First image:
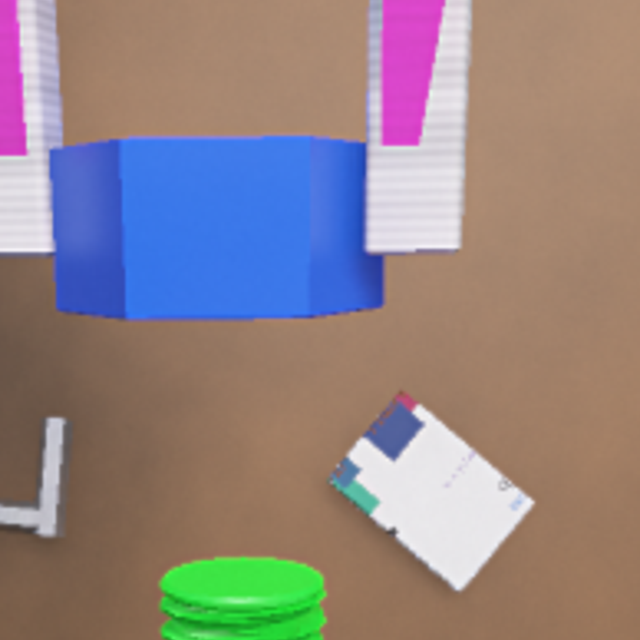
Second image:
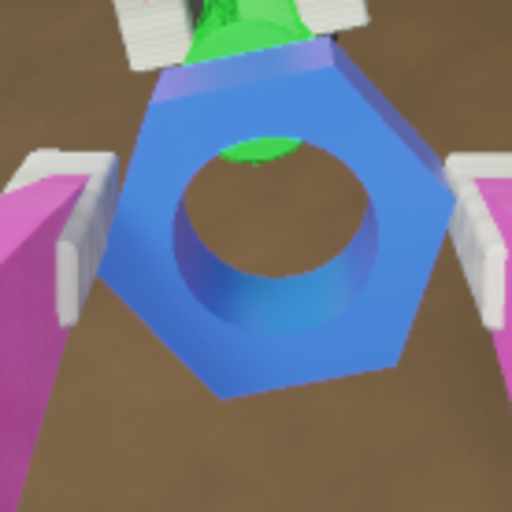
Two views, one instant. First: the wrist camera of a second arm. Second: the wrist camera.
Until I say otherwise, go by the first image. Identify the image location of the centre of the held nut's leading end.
[220, 310]
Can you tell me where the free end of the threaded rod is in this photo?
[242, 576]
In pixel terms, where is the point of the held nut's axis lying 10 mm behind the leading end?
[218, 215]
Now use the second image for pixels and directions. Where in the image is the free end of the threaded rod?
[252, 93]
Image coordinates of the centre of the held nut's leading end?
[276, 189]
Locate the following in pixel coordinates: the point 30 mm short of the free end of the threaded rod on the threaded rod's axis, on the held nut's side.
[247, 151]
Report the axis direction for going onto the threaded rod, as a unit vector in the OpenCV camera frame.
[0.01, -0.23, 0.97]
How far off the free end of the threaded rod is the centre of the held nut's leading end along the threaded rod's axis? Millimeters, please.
29.7 mm
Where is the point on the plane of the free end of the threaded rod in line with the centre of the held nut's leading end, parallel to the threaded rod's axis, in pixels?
[277, 127]
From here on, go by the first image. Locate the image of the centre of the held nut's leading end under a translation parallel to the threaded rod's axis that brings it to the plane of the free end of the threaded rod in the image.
[223, 566]
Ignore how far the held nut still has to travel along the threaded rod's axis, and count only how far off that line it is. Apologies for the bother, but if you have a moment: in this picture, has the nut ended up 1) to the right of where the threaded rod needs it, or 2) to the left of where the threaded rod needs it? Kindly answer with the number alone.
2
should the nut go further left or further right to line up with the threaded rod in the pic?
further right
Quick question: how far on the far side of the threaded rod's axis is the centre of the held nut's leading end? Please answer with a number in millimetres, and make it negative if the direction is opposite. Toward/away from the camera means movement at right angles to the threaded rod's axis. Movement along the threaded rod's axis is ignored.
+5.1
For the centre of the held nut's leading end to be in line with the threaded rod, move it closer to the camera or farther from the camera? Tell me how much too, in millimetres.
5.1 mm closer
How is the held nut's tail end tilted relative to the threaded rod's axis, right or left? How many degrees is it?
0°
